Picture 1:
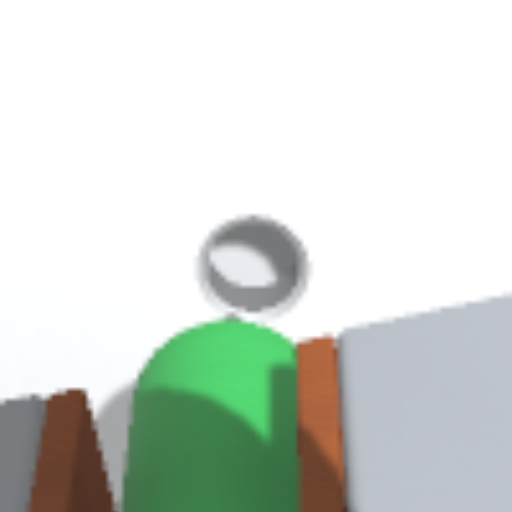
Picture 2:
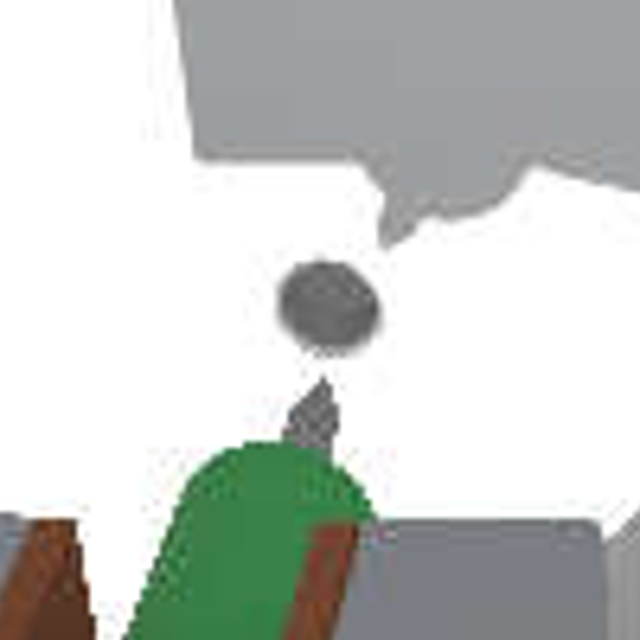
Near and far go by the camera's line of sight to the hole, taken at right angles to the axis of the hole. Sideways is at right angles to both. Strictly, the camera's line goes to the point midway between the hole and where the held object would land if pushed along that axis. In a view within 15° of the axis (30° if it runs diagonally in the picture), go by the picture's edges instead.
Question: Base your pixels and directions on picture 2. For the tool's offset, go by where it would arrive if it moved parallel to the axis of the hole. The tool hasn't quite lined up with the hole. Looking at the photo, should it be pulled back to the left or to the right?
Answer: It should be pulled back to the left.

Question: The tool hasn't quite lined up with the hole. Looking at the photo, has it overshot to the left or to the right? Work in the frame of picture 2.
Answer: It has overshot to the right.
